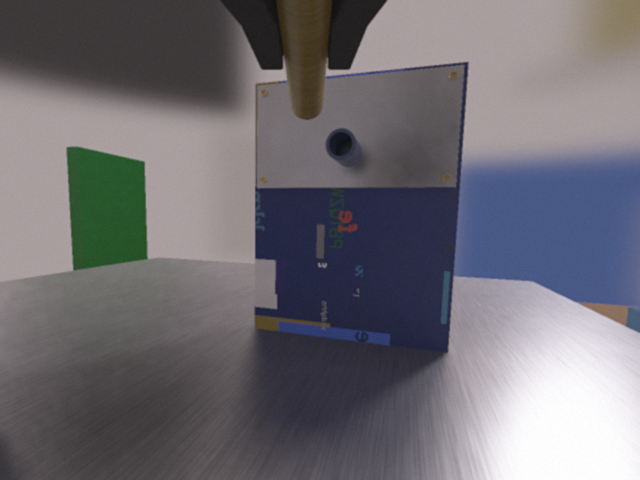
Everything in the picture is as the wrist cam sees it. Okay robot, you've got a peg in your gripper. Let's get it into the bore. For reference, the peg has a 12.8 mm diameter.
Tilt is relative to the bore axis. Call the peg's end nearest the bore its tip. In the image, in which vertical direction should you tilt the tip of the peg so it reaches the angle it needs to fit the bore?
Up

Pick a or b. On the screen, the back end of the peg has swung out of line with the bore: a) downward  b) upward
b

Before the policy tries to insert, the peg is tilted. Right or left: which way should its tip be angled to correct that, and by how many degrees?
Right, 17 degrees

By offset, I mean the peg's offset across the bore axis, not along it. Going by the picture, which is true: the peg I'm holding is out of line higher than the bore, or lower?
higher

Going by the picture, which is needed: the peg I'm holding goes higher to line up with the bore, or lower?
lower

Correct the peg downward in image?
Yes
